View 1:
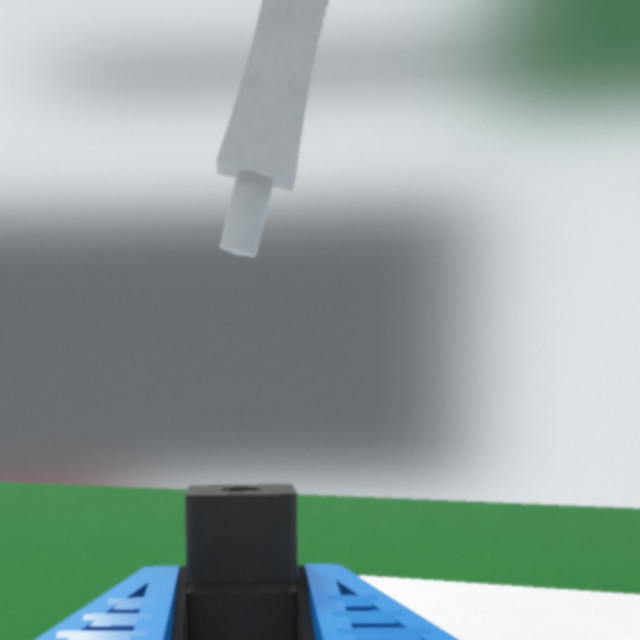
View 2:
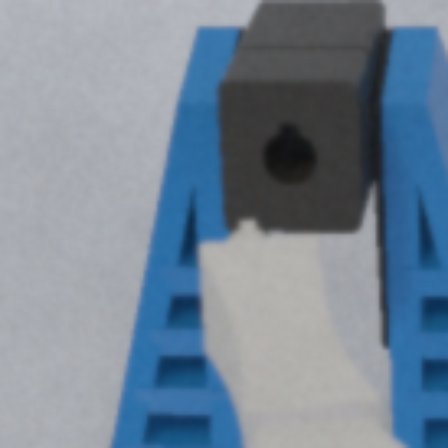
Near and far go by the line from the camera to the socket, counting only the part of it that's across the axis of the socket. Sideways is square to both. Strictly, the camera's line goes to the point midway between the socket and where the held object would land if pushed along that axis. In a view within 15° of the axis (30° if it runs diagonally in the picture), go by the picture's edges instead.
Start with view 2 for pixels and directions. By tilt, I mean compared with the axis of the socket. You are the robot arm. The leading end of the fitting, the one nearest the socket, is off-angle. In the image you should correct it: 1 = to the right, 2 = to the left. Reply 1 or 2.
1
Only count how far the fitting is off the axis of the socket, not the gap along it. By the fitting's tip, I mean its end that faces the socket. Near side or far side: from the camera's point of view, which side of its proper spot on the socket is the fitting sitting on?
Near side
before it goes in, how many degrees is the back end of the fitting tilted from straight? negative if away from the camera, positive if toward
+5°
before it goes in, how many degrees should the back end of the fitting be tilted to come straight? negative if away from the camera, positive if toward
-5°
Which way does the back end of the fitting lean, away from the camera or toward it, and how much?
Toward the camera, 5 degrees.
